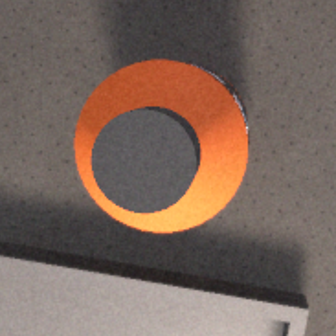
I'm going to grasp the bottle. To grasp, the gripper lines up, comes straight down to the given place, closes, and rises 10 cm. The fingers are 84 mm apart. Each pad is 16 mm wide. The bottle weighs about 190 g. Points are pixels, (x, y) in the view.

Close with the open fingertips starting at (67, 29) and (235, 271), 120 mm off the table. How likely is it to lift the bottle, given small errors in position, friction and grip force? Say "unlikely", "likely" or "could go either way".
likely
